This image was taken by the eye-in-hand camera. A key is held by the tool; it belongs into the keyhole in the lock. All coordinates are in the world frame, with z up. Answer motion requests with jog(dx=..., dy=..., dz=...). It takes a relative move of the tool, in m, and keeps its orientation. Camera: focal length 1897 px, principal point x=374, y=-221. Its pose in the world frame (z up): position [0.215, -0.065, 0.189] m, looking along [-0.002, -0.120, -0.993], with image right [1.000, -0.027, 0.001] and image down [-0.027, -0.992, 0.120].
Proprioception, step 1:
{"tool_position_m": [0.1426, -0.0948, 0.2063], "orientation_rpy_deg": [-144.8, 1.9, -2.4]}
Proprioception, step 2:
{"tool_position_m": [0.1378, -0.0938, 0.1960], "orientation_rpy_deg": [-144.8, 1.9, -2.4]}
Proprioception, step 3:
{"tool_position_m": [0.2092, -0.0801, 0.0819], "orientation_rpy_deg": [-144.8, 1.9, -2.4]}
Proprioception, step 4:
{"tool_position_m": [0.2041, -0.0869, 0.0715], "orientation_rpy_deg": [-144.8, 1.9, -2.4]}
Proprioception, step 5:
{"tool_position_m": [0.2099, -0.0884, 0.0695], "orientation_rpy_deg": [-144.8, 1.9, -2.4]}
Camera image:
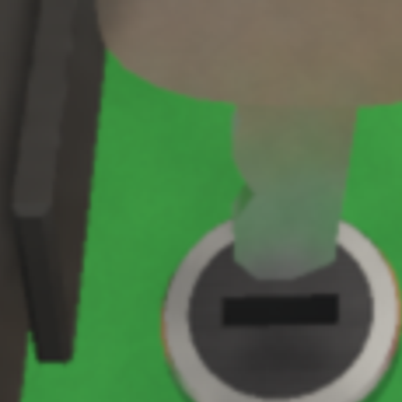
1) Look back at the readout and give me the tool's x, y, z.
[0.2099, -0.0884, 0.0695]
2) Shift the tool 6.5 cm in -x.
jog(dx=-0.0650, dy=0.0000, dz=0.0000)
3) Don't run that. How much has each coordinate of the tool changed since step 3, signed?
[0.0007, -0.0083, -0.0124]
